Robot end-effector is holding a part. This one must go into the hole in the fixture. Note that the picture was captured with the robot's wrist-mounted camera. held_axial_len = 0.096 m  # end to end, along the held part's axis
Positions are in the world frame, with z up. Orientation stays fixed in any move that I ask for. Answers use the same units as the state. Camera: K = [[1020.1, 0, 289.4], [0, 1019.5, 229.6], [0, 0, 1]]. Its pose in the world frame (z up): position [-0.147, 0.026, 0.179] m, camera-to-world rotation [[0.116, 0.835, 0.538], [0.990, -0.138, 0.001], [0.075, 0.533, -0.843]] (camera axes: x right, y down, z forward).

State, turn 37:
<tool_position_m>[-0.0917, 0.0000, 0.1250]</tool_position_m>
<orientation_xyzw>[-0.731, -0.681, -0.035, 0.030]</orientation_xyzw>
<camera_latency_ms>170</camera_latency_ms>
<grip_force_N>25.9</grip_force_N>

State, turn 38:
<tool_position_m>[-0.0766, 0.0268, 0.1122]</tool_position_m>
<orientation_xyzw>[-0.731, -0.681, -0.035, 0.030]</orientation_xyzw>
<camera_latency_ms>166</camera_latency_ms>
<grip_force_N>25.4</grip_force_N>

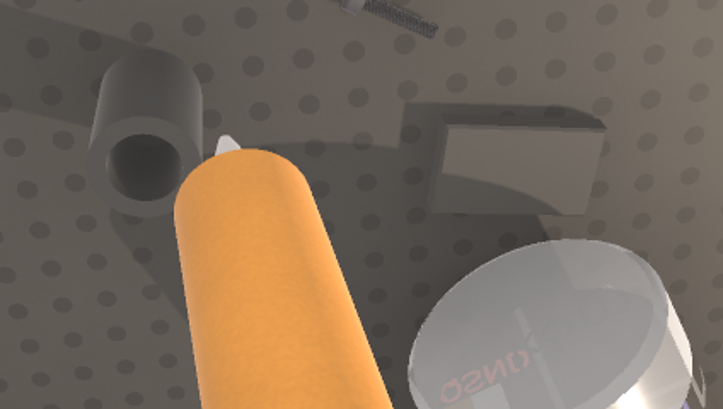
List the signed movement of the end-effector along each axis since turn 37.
[0.0151, 0.0268, -0.0128]
